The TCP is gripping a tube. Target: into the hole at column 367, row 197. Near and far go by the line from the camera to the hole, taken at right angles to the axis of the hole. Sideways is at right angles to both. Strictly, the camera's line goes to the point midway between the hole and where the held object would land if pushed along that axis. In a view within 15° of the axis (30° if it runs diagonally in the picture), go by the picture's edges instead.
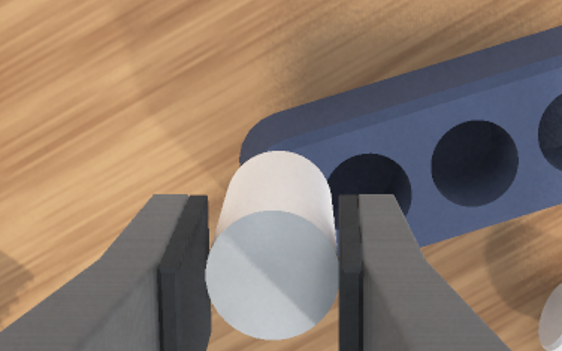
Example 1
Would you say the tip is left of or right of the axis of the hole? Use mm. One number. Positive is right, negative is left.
-14.2
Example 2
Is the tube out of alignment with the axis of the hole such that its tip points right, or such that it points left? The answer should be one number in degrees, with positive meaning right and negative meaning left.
+4
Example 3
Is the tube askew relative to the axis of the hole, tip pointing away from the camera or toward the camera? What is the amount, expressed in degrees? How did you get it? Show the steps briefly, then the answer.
Tip at [278, 201]
30 mm back along its center line: [275, 246]
If it were straight, that would be at [300, 264]
The difference has a component of 26.2 px toward the camera
At about 6.99 px/mm, that's 26.2 / 6.99 = 3.7 mm
Its back end leans asin(3.7 / 30) = 7° that way, so its tip points away from the camera
=> 7° away
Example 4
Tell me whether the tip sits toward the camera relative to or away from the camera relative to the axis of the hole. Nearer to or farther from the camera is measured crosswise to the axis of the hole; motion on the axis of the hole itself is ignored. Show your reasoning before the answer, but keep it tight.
Tip at [278, 201], hole at [367, 197]
Gap along the axis ≈ 42.3 mm
Pushed straight in, it lands at [257, 138]
Its miss has a component of 100.2 px toward the camera
Scale that way ≈ 5.06 px/mm
Offset = 100.2 / 5.06 = 19.8 mm
=> Toward
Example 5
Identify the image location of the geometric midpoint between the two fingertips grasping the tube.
[274, 263]
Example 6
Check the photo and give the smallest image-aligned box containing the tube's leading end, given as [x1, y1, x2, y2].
[232, 155, 325, 247]
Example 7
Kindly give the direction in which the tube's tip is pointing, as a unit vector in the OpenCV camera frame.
[-0.02, -0.24, 0.97]
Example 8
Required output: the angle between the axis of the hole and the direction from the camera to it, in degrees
19
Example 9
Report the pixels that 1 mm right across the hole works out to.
5.2
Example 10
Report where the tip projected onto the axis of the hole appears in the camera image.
[409, 269]
